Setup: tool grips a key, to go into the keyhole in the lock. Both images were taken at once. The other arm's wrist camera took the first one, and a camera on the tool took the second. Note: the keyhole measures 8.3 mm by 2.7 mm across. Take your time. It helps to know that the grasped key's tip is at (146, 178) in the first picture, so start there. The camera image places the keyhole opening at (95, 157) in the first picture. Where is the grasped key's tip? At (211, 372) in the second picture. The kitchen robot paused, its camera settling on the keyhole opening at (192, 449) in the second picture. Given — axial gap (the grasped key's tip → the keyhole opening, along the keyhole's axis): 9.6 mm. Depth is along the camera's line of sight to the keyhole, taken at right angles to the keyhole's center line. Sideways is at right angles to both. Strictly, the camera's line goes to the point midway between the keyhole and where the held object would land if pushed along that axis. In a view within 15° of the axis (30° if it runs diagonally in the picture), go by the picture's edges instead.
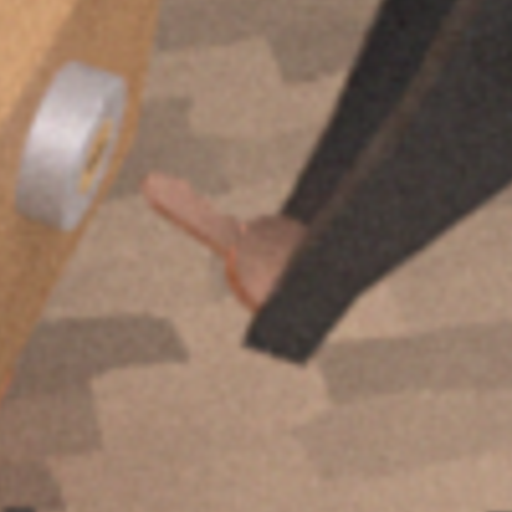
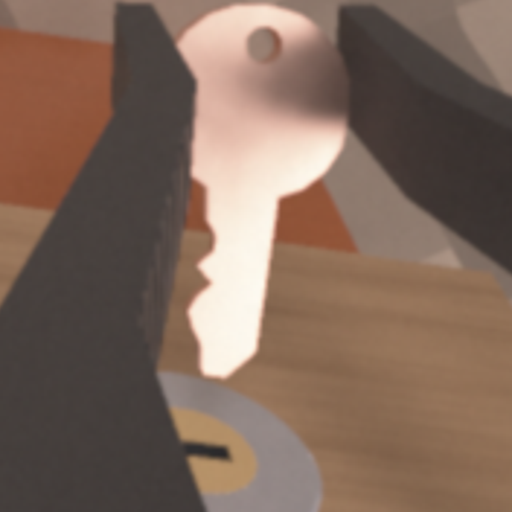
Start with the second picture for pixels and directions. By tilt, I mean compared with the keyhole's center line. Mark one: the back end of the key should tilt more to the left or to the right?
right

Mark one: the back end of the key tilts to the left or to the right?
left

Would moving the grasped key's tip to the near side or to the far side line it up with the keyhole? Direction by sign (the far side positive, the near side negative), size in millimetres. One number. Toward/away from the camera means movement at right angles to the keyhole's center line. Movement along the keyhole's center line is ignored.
-1

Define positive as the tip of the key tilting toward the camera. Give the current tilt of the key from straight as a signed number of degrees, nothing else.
21
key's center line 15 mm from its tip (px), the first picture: (215, 226)
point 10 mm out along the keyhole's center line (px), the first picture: (148, 176)
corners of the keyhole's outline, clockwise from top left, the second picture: (153, 436), (227, 446), (232, 462), (157, 452)
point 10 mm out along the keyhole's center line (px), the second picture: (213, 372)
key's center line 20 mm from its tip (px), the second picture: (238, 186)
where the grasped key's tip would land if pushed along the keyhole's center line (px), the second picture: (191, 444)
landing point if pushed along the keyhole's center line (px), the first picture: (95, 159)
